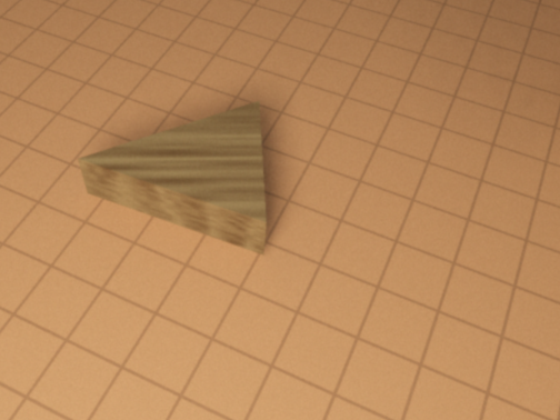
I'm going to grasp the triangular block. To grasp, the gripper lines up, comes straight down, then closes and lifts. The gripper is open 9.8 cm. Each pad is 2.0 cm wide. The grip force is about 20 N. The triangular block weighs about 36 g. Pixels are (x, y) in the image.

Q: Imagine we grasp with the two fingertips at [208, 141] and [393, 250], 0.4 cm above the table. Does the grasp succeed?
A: No.
